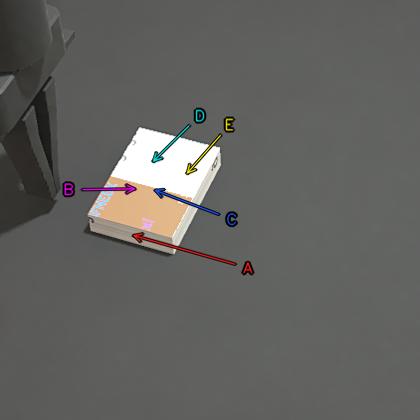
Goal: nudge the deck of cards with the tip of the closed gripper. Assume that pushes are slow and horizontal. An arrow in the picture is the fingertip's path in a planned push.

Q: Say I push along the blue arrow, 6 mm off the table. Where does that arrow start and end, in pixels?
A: From (218, 214) to (155, 190)

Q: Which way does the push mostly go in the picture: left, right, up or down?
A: left

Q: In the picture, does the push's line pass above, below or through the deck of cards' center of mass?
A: Through it

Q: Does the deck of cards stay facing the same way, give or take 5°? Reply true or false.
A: true
